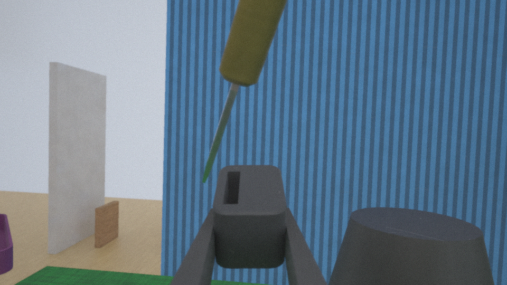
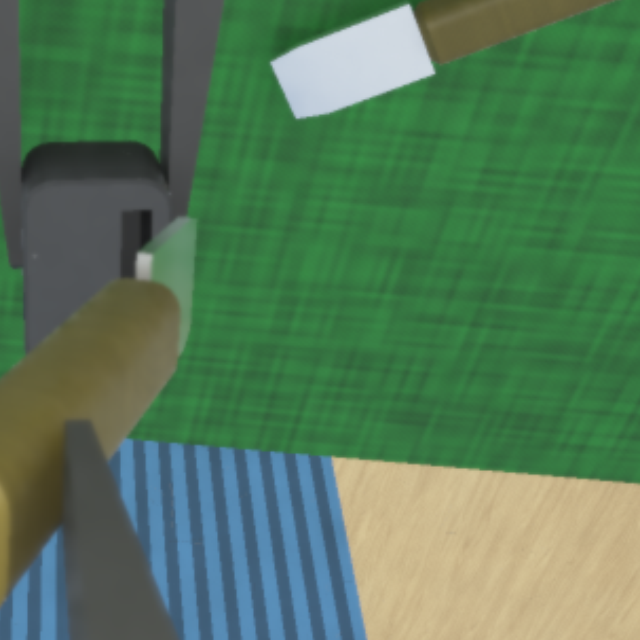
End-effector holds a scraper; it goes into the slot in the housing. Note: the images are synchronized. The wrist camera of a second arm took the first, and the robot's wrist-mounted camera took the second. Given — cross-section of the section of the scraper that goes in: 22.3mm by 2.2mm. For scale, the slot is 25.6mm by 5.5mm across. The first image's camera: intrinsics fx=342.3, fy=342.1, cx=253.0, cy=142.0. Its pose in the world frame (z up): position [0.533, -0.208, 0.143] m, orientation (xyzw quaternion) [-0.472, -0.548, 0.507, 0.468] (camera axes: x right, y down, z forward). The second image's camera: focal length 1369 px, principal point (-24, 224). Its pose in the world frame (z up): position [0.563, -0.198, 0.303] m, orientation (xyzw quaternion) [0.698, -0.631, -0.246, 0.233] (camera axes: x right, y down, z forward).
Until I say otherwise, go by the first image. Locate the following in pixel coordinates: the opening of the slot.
(232, 186)

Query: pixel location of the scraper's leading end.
(208, 166)

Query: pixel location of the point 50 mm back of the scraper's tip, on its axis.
(251, 34)

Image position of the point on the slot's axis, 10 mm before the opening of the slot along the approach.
(231, 163)

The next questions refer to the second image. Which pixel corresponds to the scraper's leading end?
(190, 273)

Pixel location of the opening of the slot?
(135, 277)

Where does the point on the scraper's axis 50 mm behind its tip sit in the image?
(116, 354)

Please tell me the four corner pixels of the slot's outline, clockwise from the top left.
(121, 210), (152, 209), (150, 343), (120, 343)

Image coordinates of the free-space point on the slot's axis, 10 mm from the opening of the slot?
(141, 300)

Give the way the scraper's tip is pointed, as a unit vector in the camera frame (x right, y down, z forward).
[0.35, -0.19, 0.92]

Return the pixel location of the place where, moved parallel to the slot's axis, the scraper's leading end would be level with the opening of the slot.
(182, 250)

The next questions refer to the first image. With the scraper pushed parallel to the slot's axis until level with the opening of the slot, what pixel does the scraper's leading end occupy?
(209, 193)

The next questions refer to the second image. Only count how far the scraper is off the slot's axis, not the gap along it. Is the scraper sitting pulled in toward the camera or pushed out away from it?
Pulled in toward the camera, 3 mm.

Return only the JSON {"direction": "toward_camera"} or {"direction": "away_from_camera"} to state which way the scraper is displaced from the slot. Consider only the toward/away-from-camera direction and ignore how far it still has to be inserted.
{"direction": "toward_camera"}

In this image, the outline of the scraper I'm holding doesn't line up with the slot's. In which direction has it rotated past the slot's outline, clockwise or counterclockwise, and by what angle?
Clockwise, 2°.

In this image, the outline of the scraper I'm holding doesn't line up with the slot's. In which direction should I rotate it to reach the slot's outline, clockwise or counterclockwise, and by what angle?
Counterclockwise, 2°.

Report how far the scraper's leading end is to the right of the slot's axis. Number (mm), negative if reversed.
9

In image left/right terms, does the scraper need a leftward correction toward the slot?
Yes

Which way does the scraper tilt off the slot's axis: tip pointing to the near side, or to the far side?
Far side

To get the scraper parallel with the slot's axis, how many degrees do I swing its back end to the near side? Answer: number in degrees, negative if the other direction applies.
-14

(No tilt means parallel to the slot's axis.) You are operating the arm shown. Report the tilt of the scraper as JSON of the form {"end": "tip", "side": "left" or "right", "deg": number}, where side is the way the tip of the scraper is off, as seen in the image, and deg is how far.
{"end": "tip", "side": "right", "deg": 16}

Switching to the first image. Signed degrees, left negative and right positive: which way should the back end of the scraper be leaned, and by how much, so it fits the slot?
-18°

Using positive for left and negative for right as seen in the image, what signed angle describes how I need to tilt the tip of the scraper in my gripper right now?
-18°

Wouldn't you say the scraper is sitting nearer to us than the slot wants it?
Yes

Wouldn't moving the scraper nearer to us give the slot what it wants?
No
